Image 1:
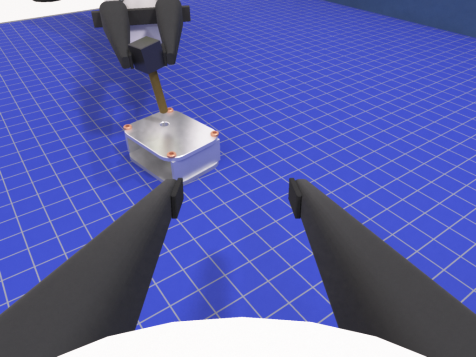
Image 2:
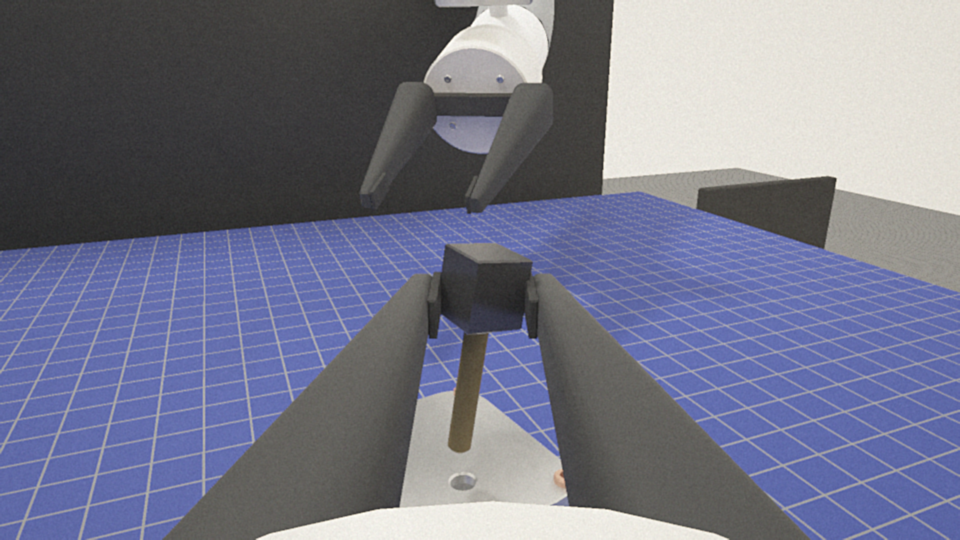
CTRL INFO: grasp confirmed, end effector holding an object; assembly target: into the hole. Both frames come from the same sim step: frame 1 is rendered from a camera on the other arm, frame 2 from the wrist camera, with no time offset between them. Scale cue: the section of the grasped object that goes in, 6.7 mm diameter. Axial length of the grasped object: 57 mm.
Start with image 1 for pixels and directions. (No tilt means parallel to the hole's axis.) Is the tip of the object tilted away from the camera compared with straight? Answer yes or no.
yes
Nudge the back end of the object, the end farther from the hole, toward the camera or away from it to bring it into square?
Away from it
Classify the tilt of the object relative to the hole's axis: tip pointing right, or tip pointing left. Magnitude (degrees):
Right, 8.1°
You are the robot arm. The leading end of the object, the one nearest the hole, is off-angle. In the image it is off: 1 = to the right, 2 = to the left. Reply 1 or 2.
1
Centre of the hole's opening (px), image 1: (164, 123)
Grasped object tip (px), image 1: (164, 112)
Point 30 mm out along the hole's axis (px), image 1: (159, 89)
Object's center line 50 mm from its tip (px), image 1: (146, 52)
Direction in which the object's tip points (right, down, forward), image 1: [0.13, 0.74, 0.66]
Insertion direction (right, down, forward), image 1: [0.01, 0.80, 0.60]
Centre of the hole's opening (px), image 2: (463, 481)
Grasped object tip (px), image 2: (458, 448)
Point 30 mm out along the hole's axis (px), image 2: (462, 387)
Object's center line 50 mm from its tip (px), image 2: (484, 278)
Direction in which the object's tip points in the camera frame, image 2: [-0.14, 0.95, 0.27]
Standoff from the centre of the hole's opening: 10.7 mm
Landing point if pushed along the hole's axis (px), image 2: (459, 480)
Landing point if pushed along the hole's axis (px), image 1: (165, 123)
